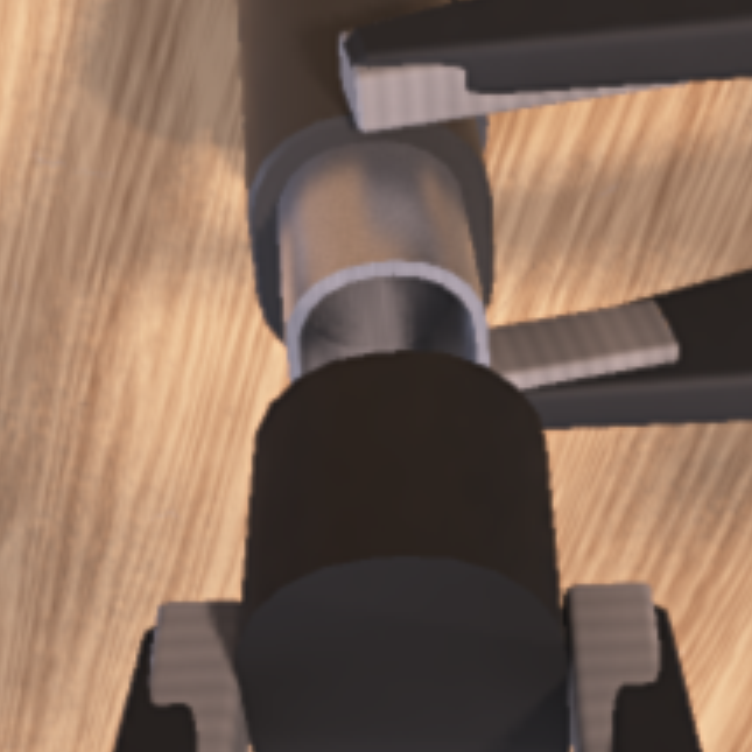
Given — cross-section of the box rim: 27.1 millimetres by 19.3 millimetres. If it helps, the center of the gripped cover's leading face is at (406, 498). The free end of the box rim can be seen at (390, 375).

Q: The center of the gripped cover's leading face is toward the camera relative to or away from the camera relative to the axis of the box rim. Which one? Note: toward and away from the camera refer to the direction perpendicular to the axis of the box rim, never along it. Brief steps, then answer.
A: Leading end at (406, 498), box rim at (390, 375)
Gap along the axis ≈ 28.5 mm
Pushed straight on, it lands at (379, 293)
Its miss has a component of 82.9 px toward the camera
Scale that way ≈ 8.3 px/mm
Offset = 82.9 / 8.3 = 10.0 mm
So: toward

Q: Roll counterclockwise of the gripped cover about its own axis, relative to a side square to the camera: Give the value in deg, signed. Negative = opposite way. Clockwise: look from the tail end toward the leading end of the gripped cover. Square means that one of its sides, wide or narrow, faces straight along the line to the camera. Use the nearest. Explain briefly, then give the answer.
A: Across its leading end, its midline runs from (262, 508) to (550, 488)
Square to the camera, that would run from (260, 499) to (550, 497)
So it's rolled about 5° counterclockwise
So: 5

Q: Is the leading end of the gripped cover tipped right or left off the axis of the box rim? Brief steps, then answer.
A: Leading end at (406, 498)
20 mm back along its center line: (407, 679)
If it were straight, that would be at (429, 678)
The difference has a component of 22.3 px left
At about 13.38 px/mm, that's 22.3 / 13.38 = 1.7 mm
Its tail end leans asin(1.7 / 20) = 5° that way, so its leading end points right
So: right
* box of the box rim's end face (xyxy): [286, 261, 490, 480]
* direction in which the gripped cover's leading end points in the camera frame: [-0.05, -0.65, 0.76]
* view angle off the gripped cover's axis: 43°
